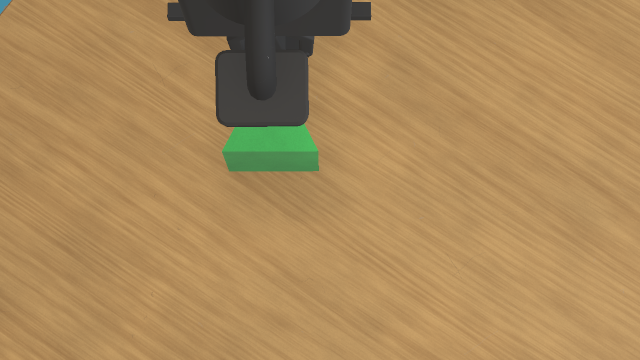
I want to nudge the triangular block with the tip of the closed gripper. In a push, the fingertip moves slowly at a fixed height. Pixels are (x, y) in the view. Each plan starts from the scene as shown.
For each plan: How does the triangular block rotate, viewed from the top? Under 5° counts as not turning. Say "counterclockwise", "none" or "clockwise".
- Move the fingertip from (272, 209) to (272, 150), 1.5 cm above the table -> none
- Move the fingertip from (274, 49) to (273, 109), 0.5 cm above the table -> none
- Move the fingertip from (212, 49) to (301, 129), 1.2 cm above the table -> clockwise
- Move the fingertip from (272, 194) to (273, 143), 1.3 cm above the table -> none
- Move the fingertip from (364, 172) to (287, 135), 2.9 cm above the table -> clockwise
